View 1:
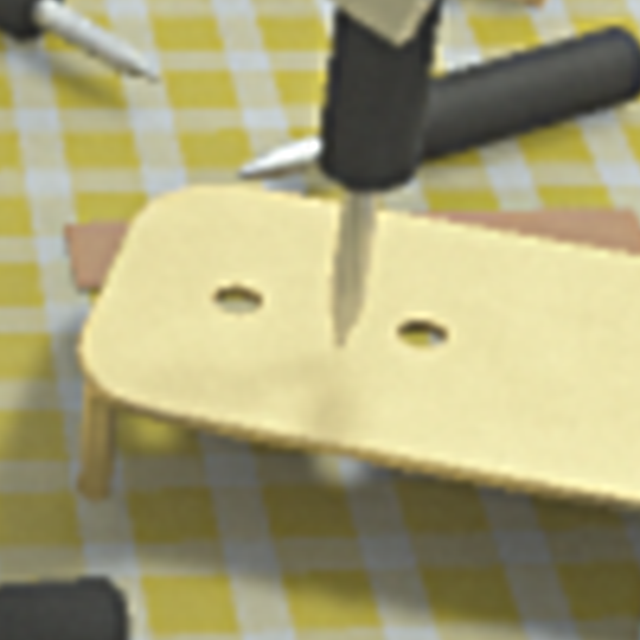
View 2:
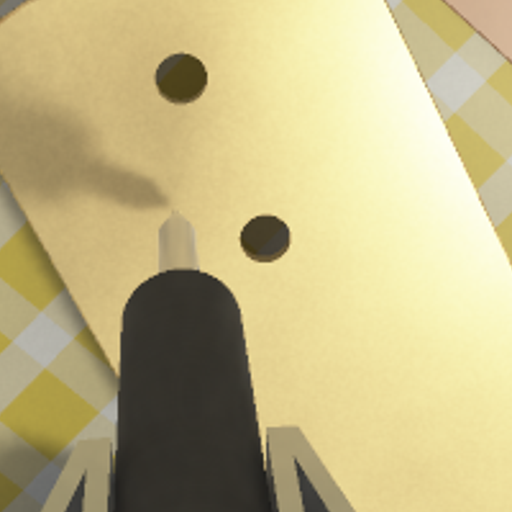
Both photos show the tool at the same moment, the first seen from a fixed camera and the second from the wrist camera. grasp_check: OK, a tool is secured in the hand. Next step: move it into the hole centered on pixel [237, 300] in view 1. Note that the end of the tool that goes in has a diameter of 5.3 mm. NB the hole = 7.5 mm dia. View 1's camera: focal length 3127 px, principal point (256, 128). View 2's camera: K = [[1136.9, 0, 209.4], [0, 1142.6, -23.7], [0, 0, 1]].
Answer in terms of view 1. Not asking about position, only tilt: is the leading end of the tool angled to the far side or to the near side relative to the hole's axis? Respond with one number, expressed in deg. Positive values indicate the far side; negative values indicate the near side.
1
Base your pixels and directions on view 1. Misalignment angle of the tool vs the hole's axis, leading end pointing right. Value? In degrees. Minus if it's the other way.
-1
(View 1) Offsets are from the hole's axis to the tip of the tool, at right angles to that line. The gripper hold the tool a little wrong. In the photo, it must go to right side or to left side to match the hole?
Left side
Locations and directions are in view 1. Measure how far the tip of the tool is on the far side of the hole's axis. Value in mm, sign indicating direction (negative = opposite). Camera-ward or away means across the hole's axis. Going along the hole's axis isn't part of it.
-12
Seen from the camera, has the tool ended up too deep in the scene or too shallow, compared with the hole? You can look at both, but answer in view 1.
Too shallow
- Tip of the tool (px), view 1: (340, 347)
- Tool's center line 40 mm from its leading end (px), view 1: (374, 108)
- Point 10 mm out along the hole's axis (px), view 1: (243, 243)
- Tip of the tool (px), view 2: (175, 212)
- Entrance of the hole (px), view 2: (181, 78)
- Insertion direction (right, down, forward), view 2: [-0.05, -0.19, 0.98]
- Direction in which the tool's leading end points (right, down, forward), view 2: [-0.05, -0.22, 0.97]
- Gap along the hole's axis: 2 mm
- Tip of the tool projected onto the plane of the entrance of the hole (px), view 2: (175, 207)
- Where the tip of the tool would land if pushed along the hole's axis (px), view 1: (339, 357)
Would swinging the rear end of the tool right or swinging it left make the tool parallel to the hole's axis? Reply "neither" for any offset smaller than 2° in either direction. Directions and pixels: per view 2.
neither
